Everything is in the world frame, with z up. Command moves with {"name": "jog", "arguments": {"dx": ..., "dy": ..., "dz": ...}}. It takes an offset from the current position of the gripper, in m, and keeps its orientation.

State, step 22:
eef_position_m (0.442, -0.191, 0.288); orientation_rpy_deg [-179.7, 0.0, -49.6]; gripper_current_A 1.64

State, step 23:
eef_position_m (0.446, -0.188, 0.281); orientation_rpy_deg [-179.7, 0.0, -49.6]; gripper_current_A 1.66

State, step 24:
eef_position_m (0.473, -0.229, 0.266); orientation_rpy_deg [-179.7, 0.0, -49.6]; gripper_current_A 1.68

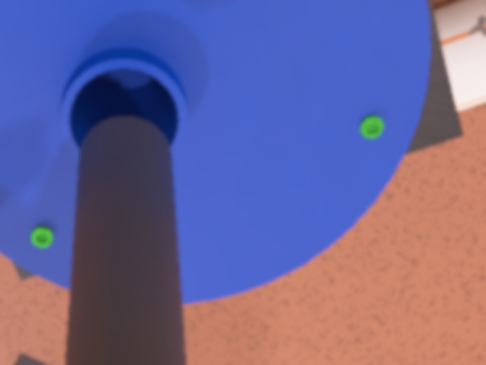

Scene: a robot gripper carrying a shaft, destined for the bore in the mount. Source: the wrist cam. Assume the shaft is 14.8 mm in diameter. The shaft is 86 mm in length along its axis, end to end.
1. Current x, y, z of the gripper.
(0.473, -0.229, 0.266)
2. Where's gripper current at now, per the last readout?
1.68 A
